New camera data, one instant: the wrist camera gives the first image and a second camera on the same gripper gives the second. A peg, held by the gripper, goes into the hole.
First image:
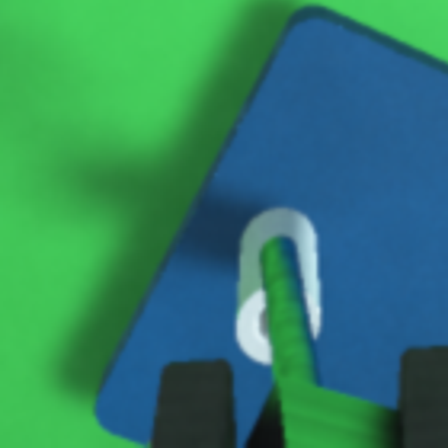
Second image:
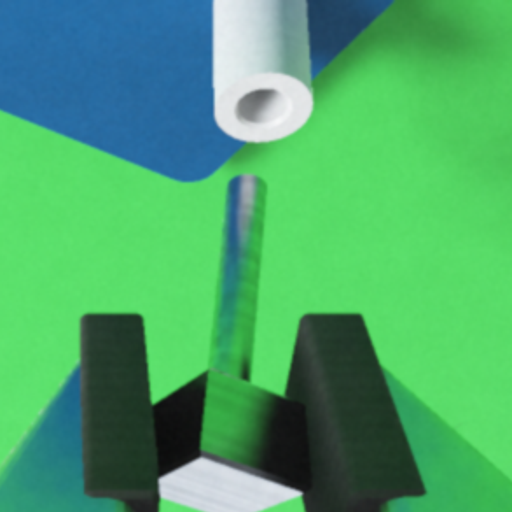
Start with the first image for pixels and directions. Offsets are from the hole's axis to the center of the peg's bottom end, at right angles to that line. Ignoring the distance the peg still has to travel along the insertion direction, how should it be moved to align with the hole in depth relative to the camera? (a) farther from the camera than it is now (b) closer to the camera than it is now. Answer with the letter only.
a
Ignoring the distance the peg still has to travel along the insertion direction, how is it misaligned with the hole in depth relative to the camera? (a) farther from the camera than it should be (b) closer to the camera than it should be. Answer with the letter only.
b
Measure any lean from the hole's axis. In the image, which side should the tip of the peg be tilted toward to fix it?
Right
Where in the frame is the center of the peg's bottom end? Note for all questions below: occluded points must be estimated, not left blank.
(278, 254)
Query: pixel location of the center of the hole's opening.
(278, 324)
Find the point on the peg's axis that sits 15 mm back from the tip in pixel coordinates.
(293, 350)
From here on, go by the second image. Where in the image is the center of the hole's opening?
(263, 108)
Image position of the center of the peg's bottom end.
(247, 187)
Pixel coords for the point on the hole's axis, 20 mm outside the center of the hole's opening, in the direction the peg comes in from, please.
(268, 274)
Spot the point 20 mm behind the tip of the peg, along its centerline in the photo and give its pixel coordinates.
(232, 343)
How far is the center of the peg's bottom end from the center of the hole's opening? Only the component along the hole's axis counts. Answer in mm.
2.0 mm
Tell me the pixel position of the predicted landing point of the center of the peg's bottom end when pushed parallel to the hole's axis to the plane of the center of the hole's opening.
(246, 172)
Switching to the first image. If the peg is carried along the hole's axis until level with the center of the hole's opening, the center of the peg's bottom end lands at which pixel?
(278, 242)
